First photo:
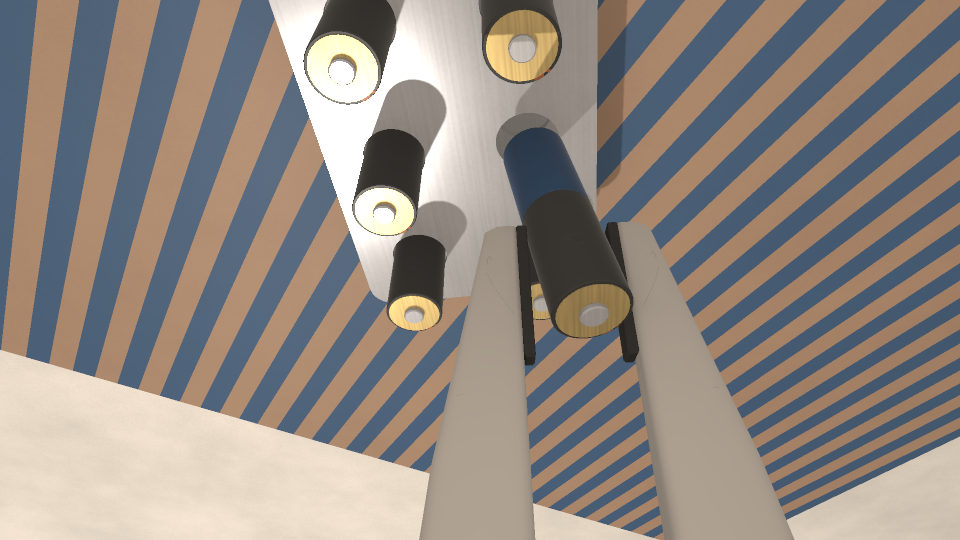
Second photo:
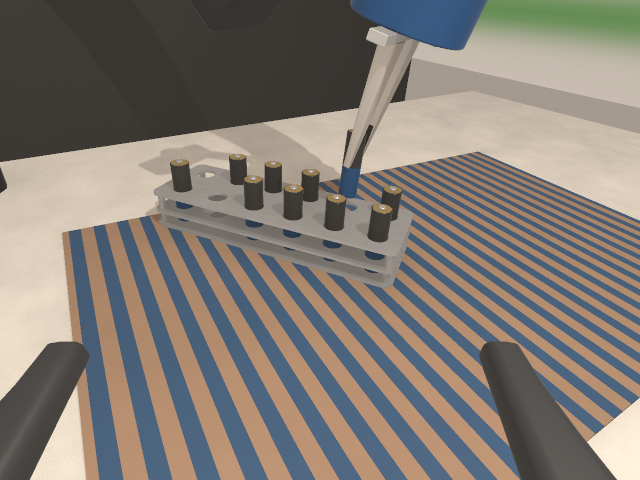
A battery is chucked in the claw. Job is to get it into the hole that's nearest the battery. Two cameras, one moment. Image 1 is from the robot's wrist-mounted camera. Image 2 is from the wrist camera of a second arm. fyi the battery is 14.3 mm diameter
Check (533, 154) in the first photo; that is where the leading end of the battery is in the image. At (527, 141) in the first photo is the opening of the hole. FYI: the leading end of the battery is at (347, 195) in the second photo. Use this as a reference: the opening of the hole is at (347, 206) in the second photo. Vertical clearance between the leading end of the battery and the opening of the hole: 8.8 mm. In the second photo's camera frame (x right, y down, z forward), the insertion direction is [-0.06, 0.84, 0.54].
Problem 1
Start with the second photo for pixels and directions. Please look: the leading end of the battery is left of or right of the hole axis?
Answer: left
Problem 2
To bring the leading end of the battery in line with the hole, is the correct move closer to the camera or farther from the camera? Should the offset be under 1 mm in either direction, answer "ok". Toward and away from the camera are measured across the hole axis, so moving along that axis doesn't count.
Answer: closer
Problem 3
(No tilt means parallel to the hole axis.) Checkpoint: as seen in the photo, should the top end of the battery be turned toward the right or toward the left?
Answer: left
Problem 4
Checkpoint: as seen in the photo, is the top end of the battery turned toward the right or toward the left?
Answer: right
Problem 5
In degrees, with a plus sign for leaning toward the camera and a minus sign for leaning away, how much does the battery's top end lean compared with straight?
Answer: -6.9°
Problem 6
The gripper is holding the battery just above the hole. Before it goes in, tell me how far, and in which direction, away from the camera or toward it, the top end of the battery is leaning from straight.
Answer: 6.9 degrees, away from the camera
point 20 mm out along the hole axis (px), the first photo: (533, 189)
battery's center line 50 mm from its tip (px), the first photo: (592, 312)
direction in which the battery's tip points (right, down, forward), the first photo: [-0.14, -0.67, 0.73]
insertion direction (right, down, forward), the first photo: [-0.01, -0.68, 0.73]
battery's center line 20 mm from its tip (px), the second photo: (350, 170)
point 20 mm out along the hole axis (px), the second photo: (350, 183)
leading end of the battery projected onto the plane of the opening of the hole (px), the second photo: (345, 205)
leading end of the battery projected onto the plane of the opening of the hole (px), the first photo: (531, 134)
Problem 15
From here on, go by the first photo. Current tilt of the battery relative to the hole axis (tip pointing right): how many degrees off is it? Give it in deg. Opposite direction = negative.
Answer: -7.3
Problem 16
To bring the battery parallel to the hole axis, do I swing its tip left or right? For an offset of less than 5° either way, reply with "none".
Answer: right
